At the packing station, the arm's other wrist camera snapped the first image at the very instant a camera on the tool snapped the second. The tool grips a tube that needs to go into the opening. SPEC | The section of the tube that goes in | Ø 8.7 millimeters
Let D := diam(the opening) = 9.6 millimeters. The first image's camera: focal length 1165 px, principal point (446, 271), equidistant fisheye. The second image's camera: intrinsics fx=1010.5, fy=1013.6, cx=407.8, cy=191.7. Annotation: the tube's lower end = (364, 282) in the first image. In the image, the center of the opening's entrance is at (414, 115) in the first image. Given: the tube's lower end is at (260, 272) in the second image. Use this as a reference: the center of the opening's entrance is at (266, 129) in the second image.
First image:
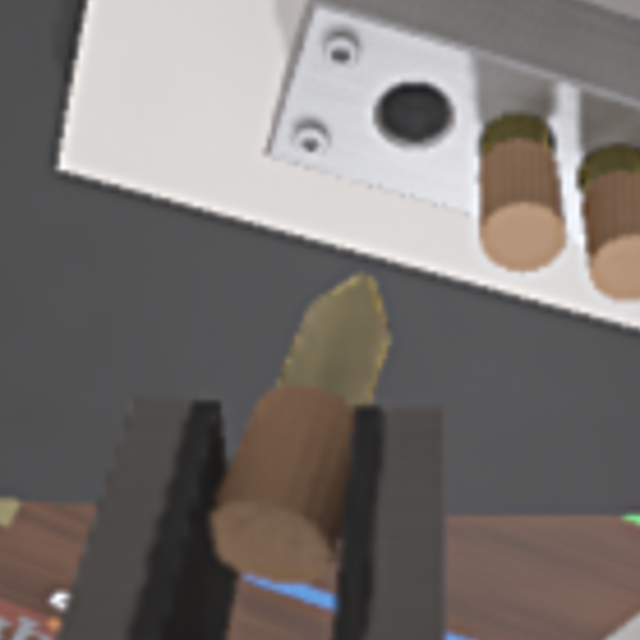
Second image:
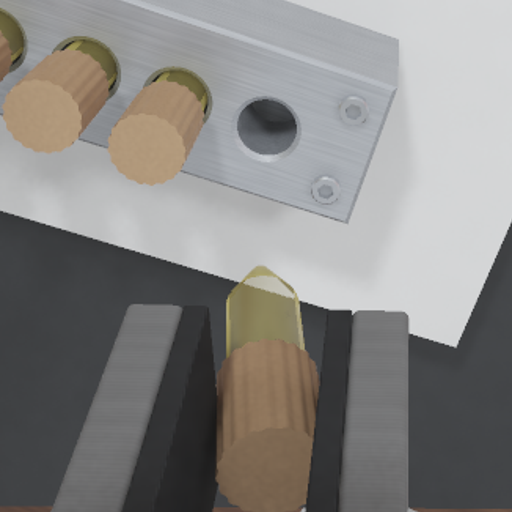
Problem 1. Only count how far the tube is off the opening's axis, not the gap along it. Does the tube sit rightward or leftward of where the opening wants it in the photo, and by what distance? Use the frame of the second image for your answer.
Rightward, 5 mm
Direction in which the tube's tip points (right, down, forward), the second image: [-0.16, -0.46, 0.88]
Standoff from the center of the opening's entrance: 39 mm
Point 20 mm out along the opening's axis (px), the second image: (248, 180)
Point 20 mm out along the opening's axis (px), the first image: (409, 204)
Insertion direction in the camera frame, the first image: [0.01, -0.64, 0.77]
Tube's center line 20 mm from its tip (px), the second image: (266, 368)
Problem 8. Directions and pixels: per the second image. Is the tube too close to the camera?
No.
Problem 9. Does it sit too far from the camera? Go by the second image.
Yes.
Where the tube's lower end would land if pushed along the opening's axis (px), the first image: (383, 89)
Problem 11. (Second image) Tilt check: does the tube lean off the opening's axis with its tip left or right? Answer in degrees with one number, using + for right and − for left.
-10
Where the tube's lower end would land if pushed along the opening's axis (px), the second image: (292, 153)
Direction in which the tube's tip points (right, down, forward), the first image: [0.17, -0.59, 0.79]
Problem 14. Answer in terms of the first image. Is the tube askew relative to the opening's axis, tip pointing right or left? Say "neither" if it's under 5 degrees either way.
Right
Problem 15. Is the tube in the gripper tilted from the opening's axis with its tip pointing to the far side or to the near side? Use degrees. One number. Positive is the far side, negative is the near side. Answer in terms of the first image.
+2
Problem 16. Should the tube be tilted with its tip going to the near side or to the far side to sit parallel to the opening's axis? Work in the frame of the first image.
Near side
